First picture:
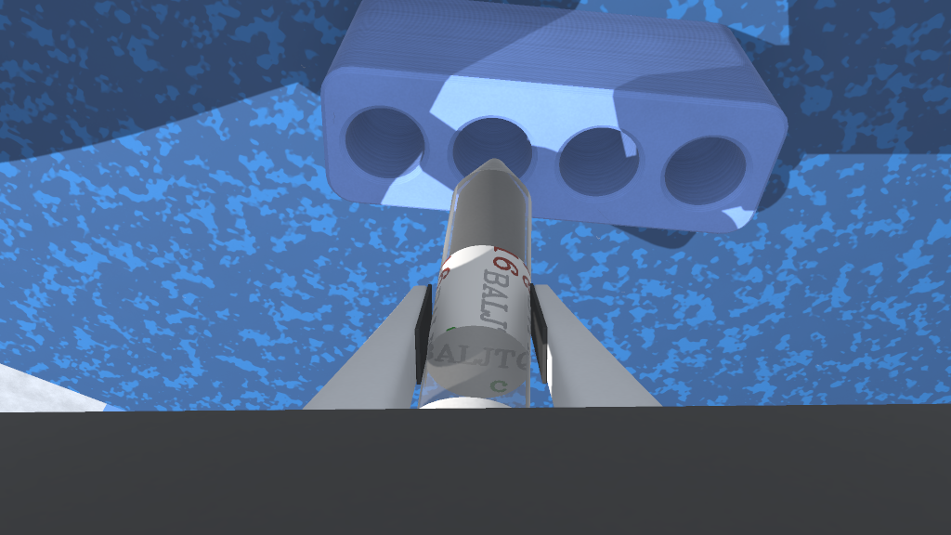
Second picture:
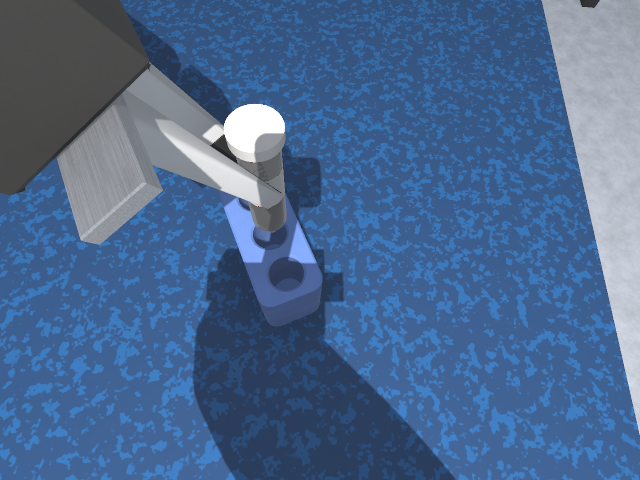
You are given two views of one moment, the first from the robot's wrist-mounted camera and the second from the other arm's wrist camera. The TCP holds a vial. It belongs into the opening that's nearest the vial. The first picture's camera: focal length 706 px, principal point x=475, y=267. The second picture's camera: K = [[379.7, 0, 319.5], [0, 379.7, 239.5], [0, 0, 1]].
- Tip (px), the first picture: x=494, y=166
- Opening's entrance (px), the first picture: x=492, y=156
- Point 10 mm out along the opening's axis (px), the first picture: x=491, y=173
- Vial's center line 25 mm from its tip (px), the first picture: x=490, y=210
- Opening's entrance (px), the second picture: x=269, y=232
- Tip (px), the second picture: x=271, y=228
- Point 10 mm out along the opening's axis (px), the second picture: x=268, y=226
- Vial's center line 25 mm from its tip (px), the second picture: x=269, y=213
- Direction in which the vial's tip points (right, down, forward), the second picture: [-0.05, 0.39, 0.92]
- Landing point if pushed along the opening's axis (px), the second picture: x=272, y=230
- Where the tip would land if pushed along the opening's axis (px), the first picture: x=494, y=163
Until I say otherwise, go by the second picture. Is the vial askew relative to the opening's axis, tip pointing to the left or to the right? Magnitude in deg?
Left, 0.4°
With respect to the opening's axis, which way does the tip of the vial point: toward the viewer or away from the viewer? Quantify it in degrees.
Away, 1.5°
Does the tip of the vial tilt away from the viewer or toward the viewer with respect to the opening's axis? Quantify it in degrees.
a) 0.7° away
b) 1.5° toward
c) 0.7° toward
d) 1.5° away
d
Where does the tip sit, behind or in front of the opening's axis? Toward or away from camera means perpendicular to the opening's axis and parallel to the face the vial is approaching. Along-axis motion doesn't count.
Behind
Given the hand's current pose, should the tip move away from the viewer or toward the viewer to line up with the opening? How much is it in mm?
Toward, 1 mm
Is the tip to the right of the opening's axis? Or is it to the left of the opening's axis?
Right
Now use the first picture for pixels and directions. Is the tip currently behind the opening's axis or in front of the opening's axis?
Behind
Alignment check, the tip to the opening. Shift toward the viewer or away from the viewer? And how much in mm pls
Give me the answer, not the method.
Toward, 2 mm
